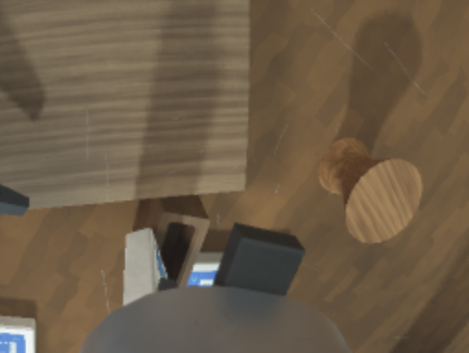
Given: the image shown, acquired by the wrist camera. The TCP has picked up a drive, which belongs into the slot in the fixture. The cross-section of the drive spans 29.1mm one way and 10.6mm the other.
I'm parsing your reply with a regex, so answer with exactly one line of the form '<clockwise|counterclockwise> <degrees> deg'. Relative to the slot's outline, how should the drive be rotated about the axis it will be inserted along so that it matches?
clockwise 30 deg

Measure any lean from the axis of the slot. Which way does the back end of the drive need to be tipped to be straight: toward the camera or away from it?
The back end needs to be tipped away from the camera.

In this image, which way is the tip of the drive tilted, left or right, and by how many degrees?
Right, 3 degrees

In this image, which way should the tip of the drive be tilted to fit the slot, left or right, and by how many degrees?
Left, 3 degrees

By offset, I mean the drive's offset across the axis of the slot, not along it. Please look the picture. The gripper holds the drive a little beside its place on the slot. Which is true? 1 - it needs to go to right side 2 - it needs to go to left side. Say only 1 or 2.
1

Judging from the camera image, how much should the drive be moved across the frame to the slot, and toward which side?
10.4 mm toward the right

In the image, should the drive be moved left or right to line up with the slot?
Right

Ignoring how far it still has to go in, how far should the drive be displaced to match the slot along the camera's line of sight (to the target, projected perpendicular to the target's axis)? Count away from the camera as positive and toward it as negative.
+2.9 mm

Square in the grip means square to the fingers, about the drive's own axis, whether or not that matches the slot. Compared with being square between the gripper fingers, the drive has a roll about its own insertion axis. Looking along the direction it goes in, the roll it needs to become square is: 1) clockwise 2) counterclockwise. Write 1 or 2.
1

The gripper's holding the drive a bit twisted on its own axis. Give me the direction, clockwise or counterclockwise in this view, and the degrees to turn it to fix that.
Clockwise, 30°
